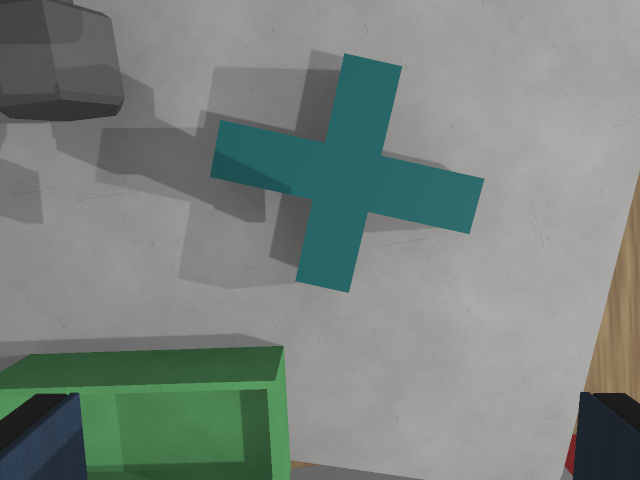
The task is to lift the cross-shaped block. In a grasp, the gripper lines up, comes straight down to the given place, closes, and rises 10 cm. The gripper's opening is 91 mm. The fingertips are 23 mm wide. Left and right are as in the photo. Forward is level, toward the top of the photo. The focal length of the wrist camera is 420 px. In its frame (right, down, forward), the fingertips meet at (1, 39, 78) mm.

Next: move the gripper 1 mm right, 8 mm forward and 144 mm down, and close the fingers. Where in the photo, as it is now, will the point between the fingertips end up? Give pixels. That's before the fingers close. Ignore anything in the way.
(328, 259)

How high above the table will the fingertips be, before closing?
9 mm

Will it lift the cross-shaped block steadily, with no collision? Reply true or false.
true

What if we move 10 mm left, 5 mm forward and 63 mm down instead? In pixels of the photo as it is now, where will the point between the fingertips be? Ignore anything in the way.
(298, 313)
